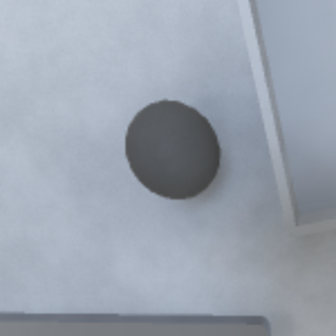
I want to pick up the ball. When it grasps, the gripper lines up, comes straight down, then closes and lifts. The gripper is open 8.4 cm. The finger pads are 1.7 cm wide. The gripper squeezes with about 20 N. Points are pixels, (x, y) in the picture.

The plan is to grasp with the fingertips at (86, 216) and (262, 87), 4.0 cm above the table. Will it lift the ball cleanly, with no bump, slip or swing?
No
